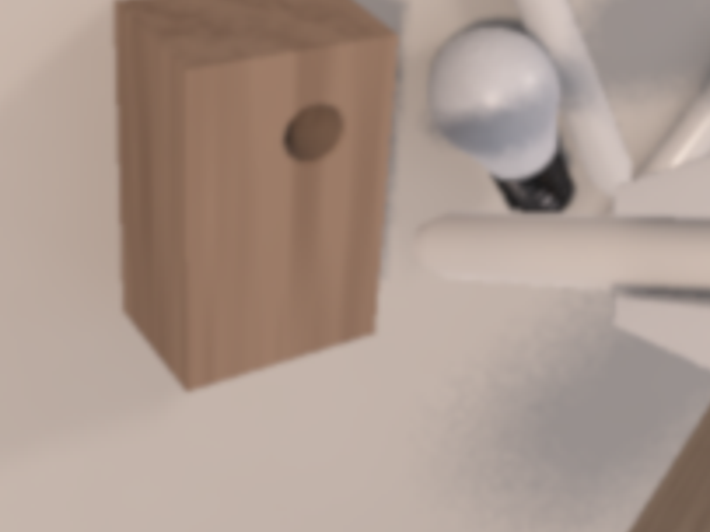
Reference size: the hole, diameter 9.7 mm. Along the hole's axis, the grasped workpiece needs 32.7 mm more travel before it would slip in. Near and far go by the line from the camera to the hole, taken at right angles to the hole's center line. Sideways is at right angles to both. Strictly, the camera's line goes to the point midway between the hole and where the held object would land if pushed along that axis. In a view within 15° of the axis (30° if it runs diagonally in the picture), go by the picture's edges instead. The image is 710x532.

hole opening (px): (314,134)
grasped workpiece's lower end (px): (430,243)
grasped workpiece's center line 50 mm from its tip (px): (701,256)
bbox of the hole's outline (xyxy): [285, 105, 344, 163]
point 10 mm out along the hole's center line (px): (348,165)
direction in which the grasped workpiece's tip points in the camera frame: [-0.74, -0.01, 0.67]
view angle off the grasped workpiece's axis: 37°
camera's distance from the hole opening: 22.4 cm
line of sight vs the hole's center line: 40°
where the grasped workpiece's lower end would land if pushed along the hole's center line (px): (313,135)
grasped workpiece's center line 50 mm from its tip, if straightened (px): (661,457)
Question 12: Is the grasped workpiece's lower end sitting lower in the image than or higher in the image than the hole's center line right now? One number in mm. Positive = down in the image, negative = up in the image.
0.3
